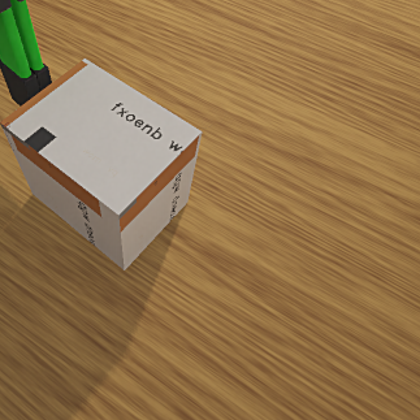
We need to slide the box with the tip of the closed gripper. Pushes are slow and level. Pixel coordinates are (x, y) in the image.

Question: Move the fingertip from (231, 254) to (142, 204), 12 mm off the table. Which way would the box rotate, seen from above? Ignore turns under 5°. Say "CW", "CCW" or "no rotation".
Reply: no rotation

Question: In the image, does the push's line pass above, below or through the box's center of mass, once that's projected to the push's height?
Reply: Through it

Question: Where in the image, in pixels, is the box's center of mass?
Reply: (105, 167)

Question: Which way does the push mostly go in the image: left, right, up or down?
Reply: left
